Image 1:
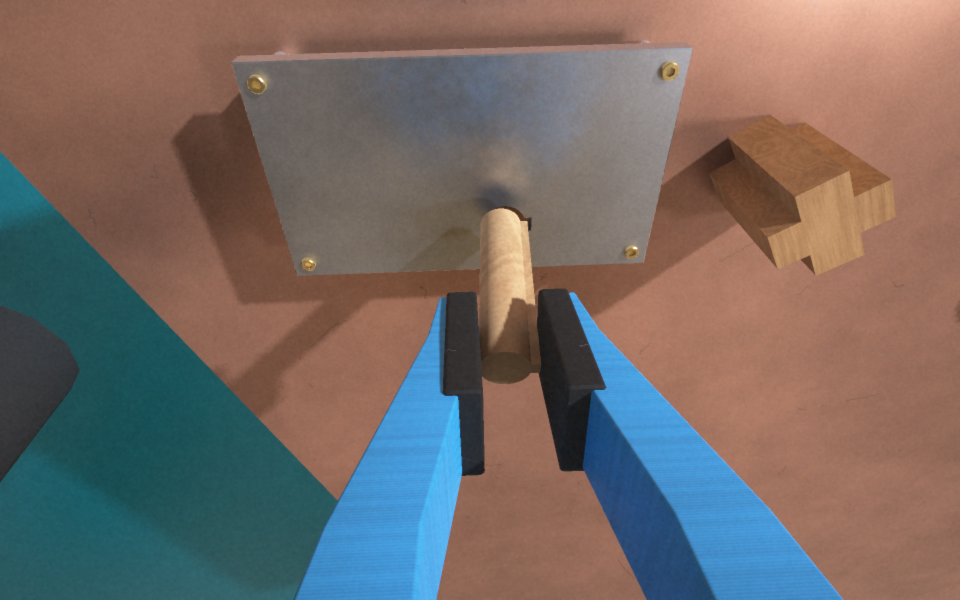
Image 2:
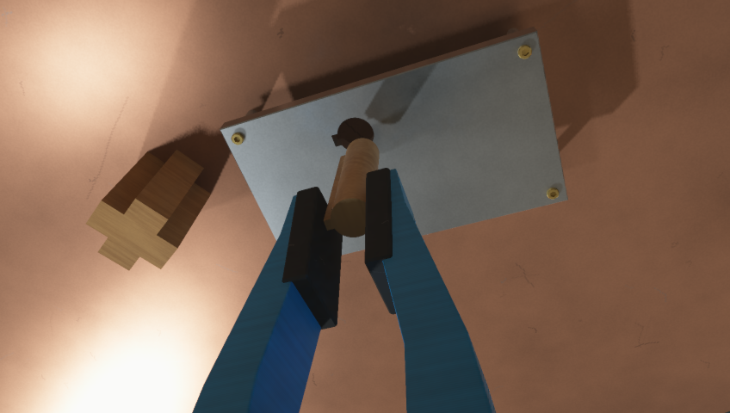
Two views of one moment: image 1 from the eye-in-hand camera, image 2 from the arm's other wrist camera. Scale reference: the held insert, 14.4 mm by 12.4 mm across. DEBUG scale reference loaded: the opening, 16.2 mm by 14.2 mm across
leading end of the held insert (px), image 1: [500, 225]
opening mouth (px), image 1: [503, 225]
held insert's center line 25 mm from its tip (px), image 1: [502, 280]
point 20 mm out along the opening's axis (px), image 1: [509, 260]
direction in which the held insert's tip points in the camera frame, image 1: [0.01, -0.70, 0.71]
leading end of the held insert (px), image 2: [362, 154]
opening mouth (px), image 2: [355, 134]
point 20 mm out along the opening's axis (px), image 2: [350, 157]
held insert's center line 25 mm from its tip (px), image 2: [358, 178]
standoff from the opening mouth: 0.0081 m
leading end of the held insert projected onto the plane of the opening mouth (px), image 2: [364, 144]
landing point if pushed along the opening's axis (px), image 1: [498, 212]
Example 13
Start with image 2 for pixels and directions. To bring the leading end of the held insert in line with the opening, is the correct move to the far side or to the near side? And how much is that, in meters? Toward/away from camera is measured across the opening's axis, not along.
0.0035 m to the near side
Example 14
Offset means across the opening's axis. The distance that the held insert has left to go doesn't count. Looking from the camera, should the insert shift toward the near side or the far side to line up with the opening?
Near side
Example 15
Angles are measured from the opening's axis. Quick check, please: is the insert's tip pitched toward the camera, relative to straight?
No
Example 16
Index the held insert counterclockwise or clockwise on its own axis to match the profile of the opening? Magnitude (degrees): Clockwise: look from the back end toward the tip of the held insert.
0°
